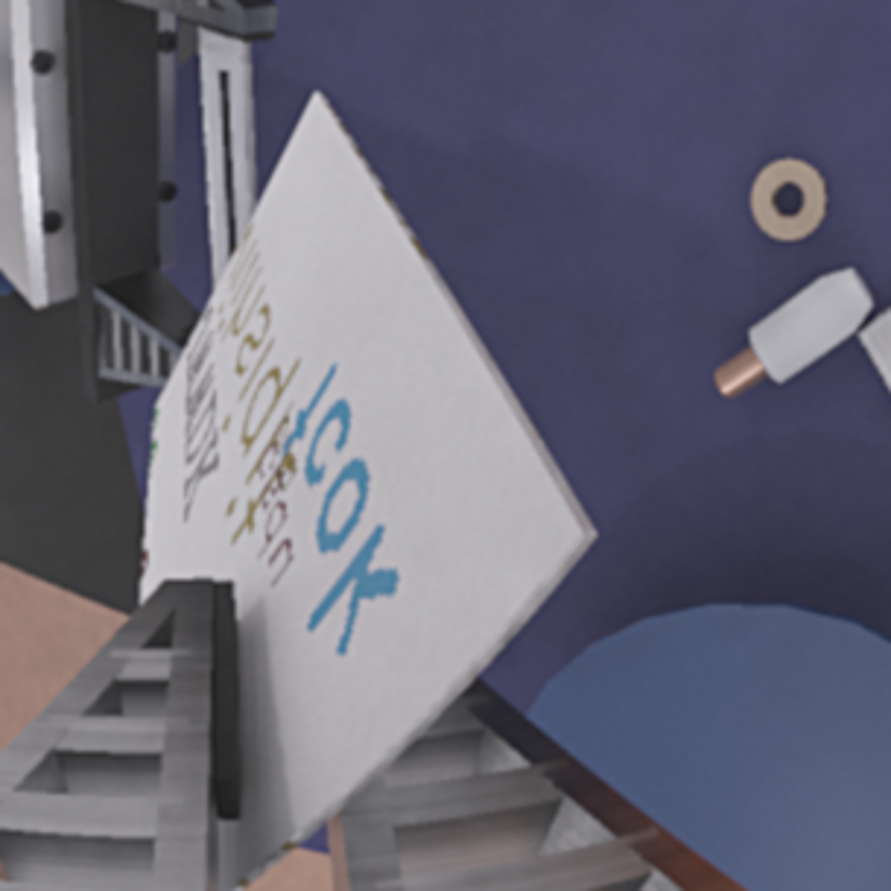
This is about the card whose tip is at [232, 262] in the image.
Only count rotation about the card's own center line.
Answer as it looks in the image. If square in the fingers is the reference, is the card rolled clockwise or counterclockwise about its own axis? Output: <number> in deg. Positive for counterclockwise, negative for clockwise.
-28
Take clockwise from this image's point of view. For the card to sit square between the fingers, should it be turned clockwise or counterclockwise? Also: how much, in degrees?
28° counterclockwise
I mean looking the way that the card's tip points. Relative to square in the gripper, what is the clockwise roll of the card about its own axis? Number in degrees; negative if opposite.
+28
